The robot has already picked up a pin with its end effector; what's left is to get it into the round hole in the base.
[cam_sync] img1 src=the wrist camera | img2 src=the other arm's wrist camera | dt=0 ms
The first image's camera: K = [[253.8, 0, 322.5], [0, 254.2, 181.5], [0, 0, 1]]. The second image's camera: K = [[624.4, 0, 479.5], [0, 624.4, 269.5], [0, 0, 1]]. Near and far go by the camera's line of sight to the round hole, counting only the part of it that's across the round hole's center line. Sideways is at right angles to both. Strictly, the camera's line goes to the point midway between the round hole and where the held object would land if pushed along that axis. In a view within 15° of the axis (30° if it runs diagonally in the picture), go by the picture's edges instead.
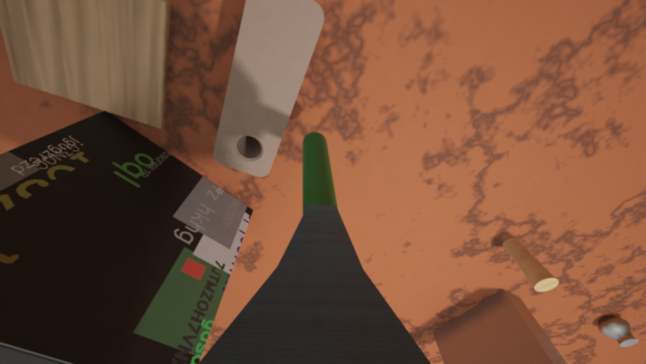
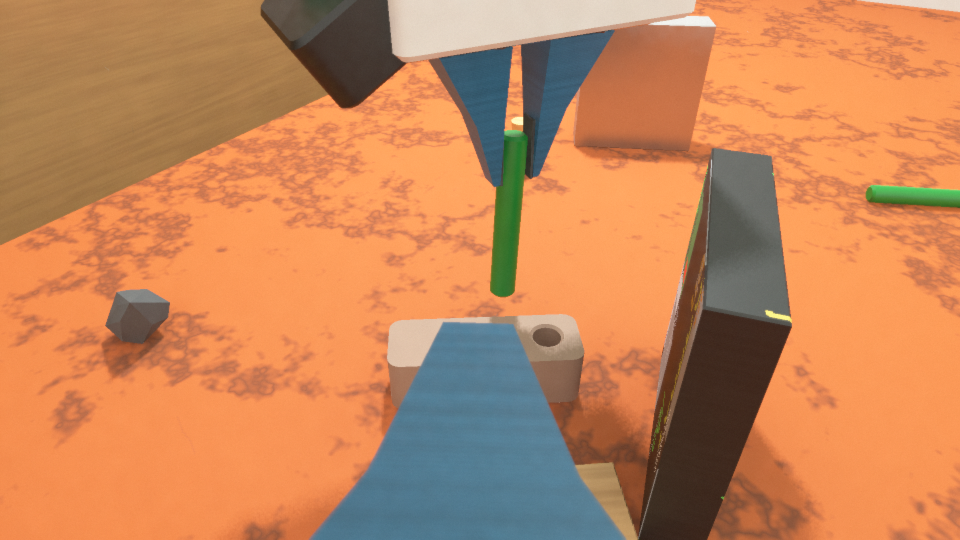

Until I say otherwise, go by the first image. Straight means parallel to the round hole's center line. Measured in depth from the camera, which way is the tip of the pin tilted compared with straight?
Toward the camera

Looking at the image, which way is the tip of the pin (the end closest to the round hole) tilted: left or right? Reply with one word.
left

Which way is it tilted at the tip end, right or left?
left

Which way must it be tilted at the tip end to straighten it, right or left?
right

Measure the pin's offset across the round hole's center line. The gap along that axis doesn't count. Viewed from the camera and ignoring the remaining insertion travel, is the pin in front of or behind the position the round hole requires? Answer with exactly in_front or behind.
in_front

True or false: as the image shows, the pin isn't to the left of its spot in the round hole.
True

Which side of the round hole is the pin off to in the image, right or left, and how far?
Right, 26.0 mm

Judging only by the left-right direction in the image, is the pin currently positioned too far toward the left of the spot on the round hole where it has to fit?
No
